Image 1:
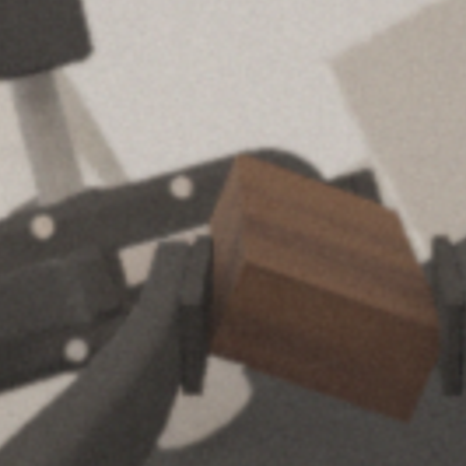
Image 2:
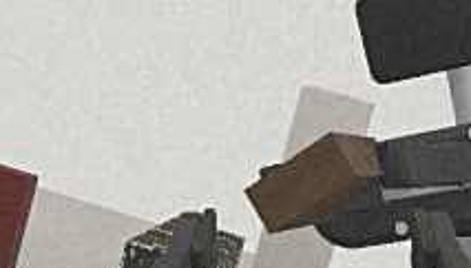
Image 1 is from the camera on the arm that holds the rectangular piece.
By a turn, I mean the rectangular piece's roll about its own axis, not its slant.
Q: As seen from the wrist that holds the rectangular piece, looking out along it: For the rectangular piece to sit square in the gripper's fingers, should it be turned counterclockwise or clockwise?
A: counterclockwise

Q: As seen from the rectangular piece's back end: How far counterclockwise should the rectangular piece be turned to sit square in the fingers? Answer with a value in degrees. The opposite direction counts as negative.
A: 22

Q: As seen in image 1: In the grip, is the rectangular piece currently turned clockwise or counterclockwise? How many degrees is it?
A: 22° clockwise
